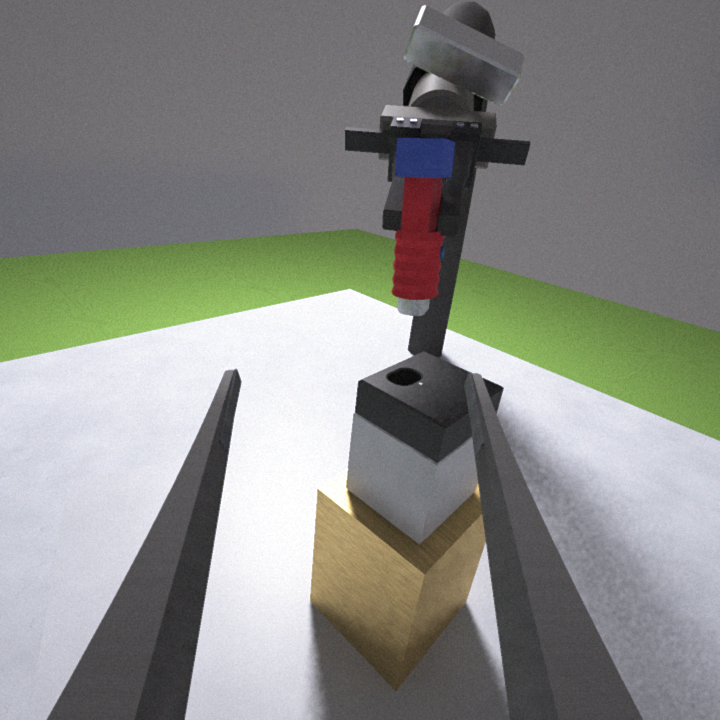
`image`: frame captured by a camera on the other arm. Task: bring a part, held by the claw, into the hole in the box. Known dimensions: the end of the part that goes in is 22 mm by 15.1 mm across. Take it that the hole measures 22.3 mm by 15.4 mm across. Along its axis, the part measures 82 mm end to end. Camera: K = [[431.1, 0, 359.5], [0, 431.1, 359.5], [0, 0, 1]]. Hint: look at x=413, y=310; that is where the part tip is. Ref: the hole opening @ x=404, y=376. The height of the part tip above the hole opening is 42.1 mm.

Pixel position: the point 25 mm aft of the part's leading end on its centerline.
x=417, y=263
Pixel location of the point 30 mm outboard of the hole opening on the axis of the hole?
x=412, y=329
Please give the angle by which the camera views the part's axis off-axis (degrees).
72
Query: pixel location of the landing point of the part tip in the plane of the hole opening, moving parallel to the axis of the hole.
x=402, y=377
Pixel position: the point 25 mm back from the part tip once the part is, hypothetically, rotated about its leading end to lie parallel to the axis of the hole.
x=420, y=264
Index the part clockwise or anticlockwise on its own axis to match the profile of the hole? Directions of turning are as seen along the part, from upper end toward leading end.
Clockwise
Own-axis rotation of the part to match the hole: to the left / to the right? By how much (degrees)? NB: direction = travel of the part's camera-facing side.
23° left
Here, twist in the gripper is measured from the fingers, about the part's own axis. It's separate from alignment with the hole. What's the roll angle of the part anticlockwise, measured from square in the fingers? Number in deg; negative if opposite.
-10
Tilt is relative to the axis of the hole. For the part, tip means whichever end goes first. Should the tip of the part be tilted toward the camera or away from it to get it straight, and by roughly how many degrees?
Away from the camera, 2°
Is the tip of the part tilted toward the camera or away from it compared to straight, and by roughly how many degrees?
Toward the camera, 2°
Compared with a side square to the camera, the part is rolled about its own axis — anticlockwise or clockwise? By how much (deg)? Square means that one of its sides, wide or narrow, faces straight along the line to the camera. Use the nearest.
12° clockwise
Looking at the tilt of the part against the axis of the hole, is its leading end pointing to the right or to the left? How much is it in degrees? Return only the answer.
4° right
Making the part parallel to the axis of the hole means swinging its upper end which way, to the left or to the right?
Right
